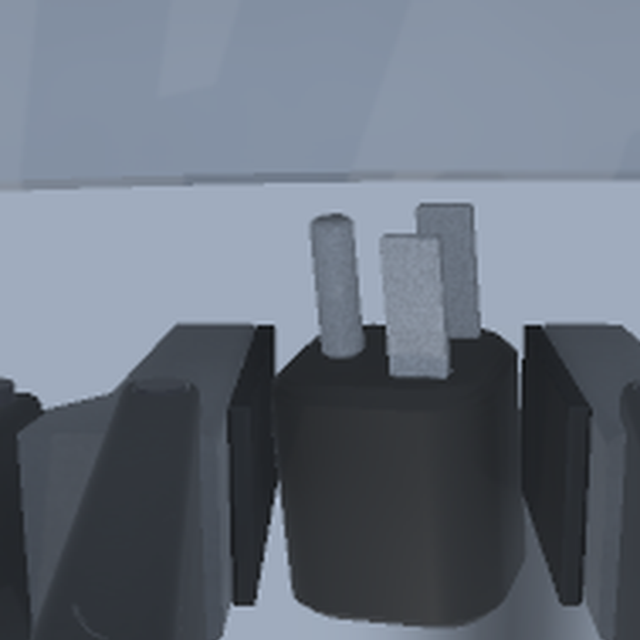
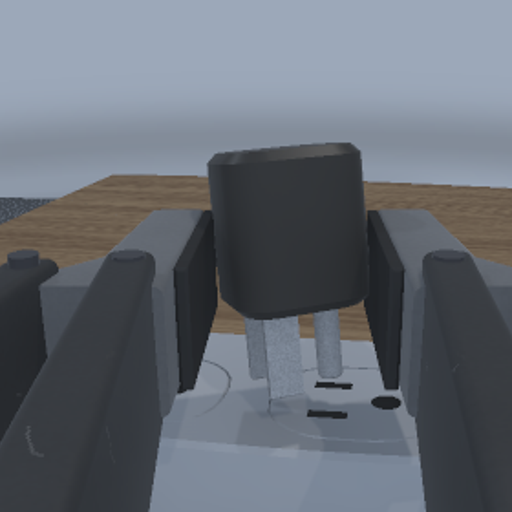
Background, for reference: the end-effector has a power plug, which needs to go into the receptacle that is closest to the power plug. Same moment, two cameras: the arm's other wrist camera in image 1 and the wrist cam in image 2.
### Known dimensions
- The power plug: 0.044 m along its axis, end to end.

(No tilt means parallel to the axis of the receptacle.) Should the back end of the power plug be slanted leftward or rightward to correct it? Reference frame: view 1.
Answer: It should be slanted leftward.

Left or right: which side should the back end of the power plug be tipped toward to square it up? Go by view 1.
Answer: Left

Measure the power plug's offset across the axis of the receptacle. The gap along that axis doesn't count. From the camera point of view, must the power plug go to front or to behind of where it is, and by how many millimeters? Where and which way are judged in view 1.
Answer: To behind, 2.7 mm

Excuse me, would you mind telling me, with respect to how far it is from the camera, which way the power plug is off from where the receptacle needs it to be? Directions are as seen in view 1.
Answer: Too near the camera

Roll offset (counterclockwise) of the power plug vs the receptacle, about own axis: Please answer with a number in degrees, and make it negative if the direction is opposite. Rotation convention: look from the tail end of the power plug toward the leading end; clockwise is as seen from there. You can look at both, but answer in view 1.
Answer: 27

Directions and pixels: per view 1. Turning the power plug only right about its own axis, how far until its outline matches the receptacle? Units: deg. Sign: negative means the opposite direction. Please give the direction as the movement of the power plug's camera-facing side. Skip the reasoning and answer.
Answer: 27

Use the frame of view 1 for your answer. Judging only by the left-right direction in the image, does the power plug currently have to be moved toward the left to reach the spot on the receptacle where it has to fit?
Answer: Yes

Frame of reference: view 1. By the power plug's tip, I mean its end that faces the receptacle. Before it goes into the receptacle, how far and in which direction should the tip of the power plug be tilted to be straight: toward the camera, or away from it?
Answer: 6° away from the camera

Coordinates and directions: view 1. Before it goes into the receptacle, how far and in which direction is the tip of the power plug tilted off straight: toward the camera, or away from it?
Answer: 6° toward the camera
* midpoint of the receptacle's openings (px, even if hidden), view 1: (282,164)
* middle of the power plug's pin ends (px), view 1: (381,218)
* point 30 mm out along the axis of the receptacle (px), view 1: (285,431)
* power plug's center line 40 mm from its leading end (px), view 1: (409,550)
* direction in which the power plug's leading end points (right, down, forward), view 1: [-0.08, -0.93, -0.35]
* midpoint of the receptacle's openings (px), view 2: (356,400)
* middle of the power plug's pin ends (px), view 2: (301,381)
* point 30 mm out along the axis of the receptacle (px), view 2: (361,254)
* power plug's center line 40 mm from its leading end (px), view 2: (283,170)
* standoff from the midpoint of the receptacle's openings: 5.6 mm
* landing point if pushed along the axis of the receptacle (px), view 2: (301,407)
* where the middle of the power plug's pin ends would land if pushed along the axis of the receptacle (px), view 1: (382,166)
